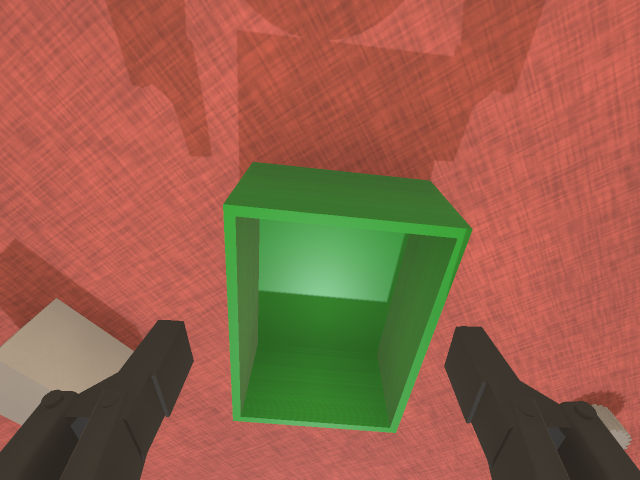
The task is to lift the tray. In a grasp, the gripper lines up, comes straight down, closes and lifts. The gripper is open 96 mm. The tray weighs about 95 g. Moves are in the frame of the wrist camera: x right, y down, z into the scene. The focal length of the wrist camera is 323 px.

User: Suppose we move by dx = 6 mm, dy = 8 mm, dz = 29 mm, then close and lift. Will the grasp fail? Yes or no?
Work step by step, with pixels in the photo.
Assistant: Open fingertips: (229, 339) and (437, 344)
Their height above the table: 42 mm
Way in: clear.
The fingers overlap it by 9 mm from their tips.
Width at the pads: 86 mm
Once gripped, the pads press on it about 5° from head-on.
Weight: about 95 g
Center of mass: (328, 297), 8 mm horizontally from the middle of where it's gripped
The pads can hold that.
Answer: No

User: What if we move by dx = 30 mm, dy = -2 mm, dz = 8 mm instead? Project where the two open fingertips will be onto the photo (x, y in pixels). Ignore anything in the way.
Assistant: (273, 330) and (516, 335)

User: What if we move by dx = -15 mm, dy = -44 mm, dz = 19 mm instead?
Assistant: (172, 223) and (396, 228)

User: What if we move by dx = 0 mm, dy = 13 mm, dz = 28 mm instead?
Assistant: (214, 351) and (424, 355)

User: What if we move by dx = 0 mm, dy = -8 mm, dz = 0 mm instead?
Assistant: (189, 320) and (449, 325)

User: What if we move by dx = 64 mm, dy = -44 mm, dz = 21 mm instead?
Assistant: (356, 225) and (577, 229)

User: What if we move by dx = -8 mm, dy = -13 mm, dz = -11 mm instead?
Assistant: (151, 312) and (437, 318)
